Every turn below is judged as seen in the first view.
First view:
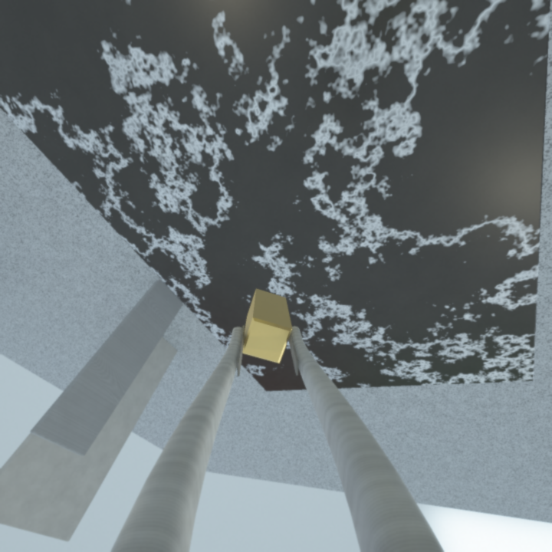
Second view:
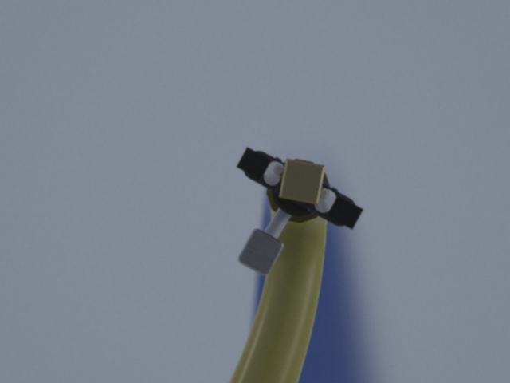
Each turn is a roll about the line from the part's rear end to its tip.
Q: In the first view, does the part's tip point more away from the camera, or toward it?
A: away
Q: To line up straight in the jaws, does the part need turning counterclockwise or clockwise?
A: counterclockwise
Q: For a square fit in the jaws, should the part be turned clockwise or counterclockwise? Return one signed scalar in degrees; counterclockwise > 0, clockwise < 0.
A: 18
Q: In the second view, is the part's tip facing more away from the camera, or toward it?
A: toward
